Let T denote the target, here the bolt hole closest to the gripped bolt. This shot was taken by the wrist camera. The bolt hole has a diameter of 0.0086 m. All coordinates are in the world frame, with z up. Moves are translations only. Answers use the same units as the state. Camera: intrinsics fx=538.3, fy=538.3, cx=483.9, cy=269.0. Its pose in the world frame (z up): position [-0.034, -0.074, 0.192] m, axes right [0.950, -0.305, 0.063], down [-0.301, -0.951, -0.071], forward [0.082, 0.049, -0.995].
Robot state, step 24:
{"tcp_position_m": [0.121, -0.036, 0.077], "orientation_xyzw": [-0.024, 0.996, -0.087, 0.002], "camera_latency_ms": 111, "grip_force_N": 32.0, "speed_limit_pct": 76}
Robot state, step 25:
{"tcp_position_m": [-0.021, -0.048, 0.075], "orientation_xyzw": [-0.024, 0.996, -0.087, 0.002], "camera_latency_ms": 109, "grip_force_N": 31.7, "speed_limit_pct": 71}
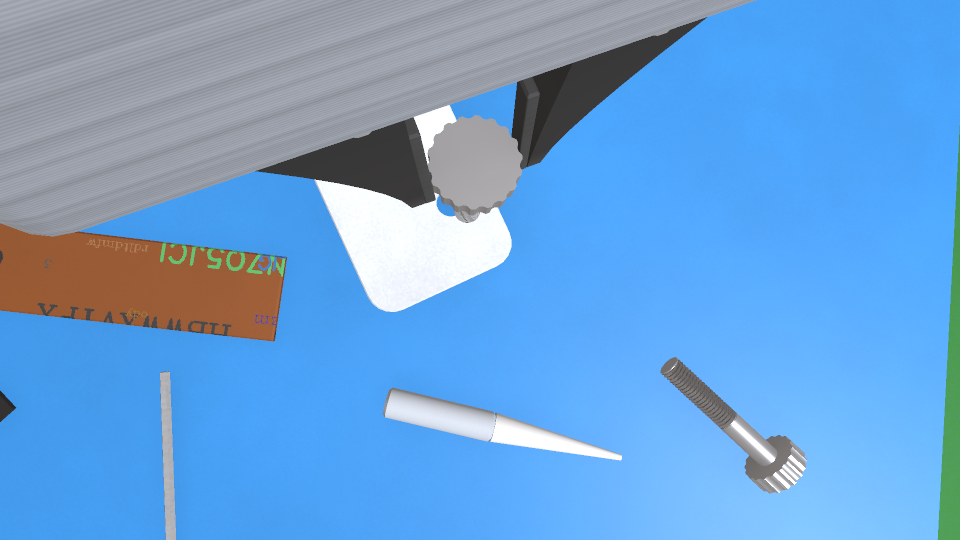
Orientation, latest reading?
[-0.024, 0.996, -0.087, 0.002]
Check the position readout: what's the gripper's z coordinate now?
0.075
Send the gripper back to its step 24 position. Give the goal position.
[0.121, -0.036, 0.077]
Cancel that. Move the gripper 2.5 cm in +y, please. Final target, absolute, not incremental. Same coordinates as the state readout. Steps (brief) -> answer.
Now at [-0.021, -0.048, 0.075]
Move by [0.000, 0.025, 0.000]
x: -0.021 + 0.000 = -0.021
y: -0.048 + 0.025 = -0.023
z: 0.075 + 0.000 = 0.075
Answer: [-0.021, -0.023, 0.075]
